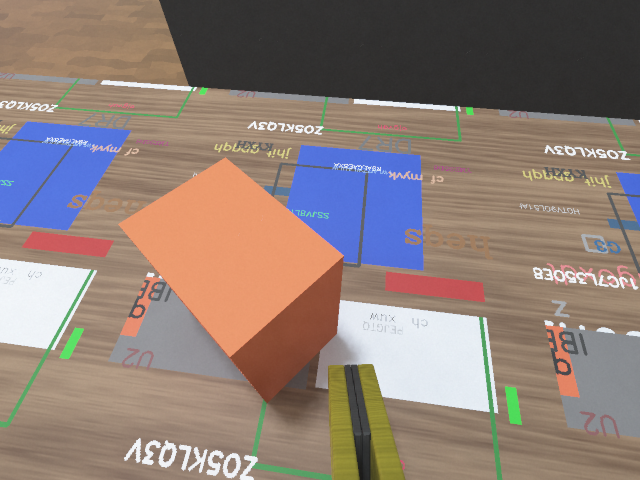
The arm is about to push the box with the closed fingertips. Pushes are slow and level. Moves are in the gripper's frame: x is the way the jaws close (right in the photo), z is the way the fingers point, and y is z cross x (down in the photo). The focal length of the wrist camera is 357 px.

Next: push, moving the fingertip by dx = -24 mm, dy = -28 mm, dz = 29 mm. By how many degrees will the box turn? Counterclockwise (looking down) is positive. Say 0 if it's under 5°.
18

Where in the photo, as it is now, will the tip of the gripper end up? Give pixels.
[285, 289]

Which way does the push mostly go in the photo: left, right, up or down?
up

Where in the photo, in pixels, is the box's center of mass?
[247, 288]

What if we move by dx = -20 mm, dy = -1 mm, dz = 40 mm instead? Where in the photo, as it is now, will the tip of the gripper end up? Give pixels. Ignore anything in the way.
[299, 337]
